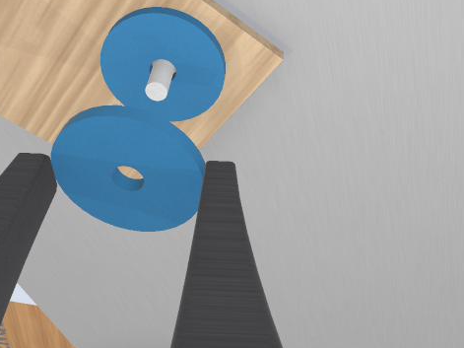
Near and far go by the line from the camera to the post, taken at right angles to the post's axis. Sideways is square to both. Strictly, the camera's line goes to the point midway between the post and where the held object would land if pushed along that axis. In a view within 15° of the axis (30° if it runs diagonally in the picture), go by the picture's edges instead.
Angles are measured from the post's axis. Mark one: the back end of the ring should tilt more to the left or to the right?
right

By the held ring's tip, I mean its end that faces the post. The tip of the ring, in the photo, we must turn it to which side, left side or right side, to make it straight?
left

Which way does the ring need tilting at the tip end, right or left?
Left

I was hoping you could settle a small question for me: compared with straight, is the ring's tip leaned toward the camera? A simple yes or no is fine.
Yes

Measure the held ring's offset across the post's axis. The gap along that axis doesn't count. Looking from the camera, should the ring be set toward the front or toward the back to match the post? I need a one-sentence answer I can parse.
It should be set toward the front.
